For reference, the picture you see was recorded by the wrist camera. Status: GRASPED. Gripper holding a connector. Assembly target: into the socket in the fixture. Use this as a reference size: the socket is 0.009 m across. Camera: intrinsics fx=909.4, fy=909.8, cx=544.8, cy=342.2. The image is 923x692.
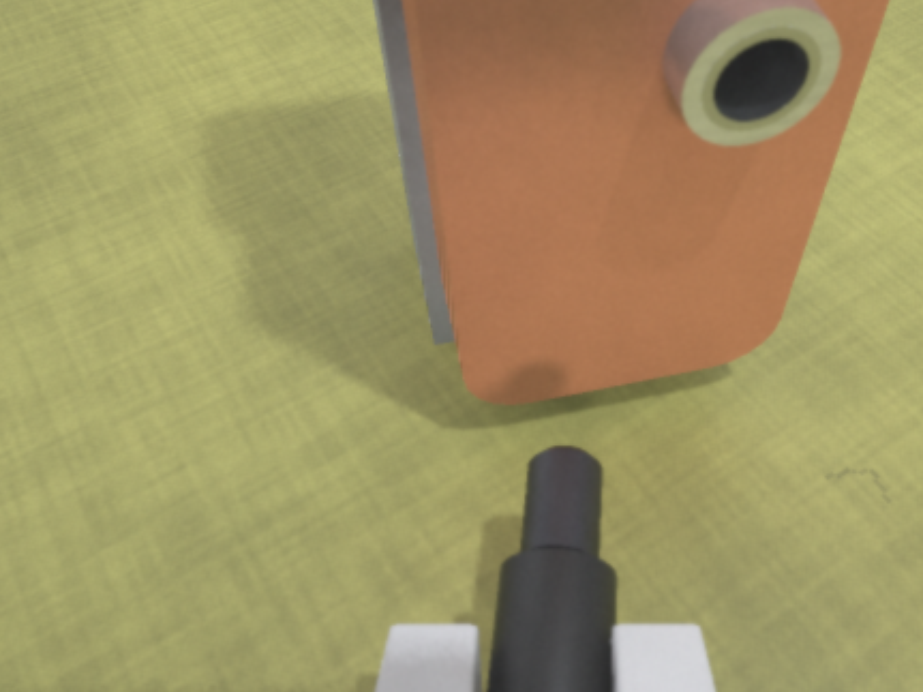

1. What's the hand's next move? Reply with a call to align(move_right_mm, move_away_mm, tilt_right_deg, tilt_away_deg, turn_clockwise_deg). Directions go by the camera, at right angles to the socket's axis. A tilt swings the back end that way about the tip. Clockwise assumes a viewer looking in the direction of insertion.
align(31.5, -30.5, 15, 8, 0)
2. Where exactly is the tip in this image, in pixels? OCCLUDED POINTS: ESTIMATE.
(565, 459)
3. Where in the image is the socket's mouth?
(761, 81)
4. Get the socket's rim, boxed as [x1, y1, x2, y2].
[712, 37, 808, 121]
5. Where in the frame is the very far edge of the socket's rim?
(766, 116)
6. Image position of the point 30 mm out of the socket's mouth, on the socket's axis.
(916, 346)
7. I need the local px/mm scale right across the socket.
11.6
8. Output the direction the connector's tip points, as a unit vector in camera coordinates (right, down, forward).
[0.07, -0.77, 0.63]
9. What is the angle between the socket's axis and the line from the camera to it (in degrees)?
45°
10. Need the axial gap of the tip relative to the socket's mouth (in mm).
12.3 mm
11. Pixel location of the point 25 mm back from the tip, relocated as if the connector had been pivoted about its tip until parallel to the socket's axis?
(627, 680)
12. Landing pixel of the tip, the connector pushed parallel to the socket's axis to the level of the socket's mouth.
(541, 371)
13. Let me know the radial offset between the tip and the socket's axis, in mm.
43.9 mm
